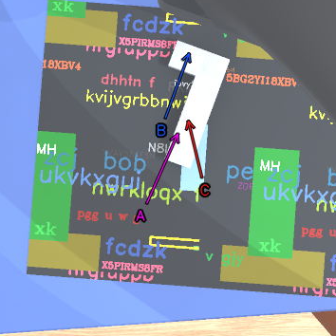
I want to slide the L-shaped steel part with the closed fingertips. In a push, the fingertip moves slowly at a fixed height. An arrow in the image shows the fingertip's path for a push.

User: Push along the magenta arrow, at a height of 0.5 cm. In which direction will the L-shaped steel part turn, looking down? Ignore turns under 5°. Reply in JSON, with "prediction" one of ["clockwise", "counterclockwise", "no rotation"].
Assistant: {"prediction": "no rotation"}
